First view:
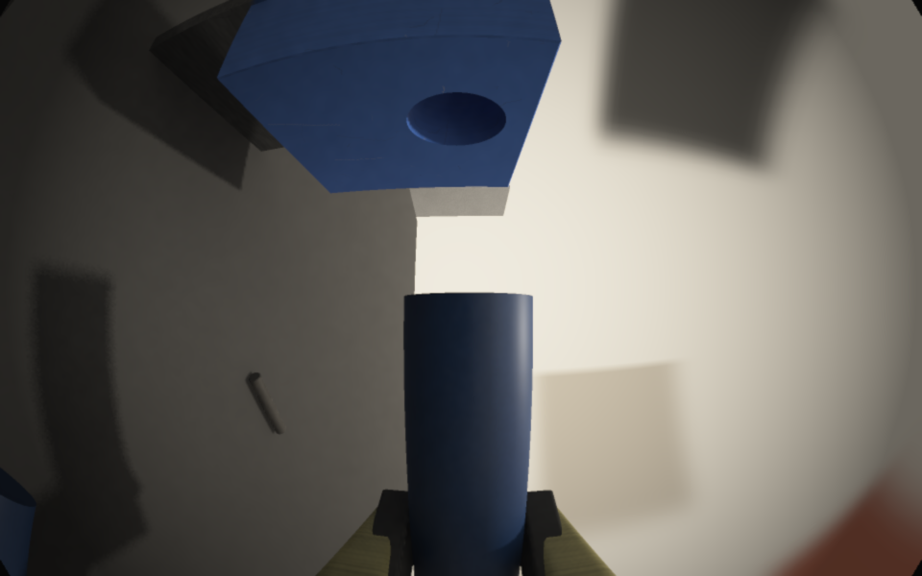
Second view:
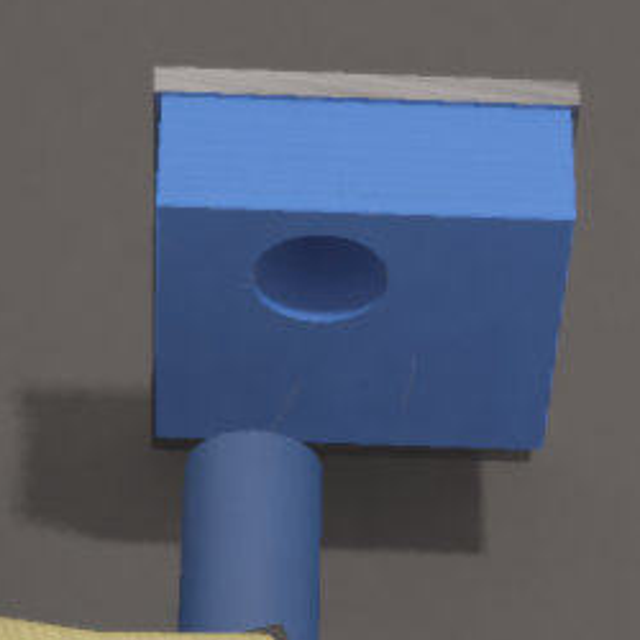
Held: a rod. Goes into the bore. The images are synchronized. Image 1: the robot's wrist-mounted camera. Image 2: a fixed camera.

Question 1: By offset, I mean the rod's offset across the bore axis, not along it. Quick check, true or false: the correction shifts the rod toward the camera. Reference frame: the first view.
False
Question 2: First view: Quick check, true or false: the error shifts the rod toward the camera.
True
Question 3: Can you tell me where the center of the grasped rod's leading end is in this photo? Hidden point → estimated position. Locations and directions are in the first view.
(468, 297)
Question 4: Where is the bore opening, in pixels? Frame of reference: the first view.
(456, 122)
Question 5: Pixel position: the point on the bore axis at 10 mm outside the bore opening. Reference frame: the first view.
(456, 158)
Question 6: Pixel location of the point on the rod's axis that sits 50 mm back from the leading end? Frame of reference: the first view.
(467, 544)
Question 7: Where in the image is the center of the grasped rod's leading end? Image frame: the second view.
(253, 470)
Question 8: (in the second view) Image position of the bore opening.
(320, 278)
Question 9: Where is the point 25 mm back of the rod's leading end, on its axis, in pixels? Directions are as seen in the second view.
(249, 601)
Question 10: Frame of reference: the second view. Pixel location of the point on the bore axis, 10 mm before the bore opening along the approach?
(319, 325)
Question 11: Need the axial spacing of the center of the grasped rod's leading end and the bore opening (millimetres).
42 mm
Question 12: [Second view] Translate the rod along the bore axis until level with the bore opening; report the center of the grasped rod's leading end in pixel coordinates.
(258, 270)
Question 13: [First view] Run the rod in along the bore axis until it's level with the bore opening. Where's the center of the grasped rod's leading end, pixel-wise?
(464, 95)
